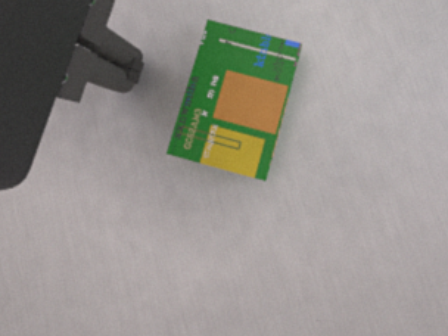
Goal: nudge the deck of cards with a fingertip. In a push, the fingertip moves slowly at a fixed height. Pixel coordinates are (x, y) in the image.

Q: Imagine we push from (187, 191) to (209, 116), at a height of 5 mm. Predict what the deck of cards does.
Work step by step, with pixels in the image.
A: In the image, it goes mostly up.
The center of mass is at (237, 99).
The push's line passes left of the center of mass.
Pushing up, left of the center of mass, turns it clockwise.
Answer: It slides, and turns clockwise by about 15° (seen from above).
